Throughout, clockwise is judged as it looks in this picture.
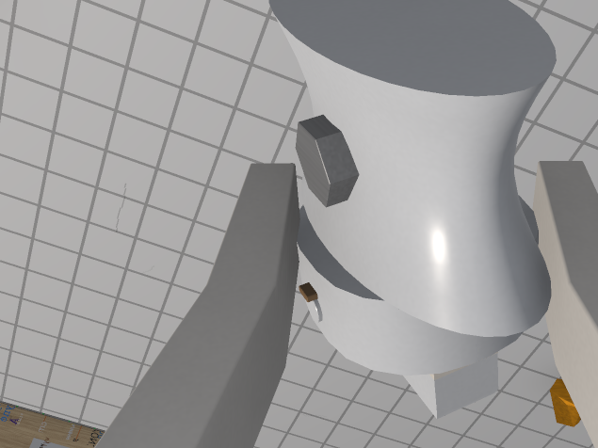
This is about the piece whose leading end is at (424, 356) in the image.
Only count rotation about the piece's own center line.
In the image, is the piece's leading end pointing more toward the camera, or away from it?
Away
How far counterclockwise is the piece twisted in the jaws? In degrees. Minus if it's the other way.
+27
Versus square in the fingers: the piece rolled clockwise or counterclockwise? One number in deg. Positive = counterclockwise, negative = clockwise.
+27
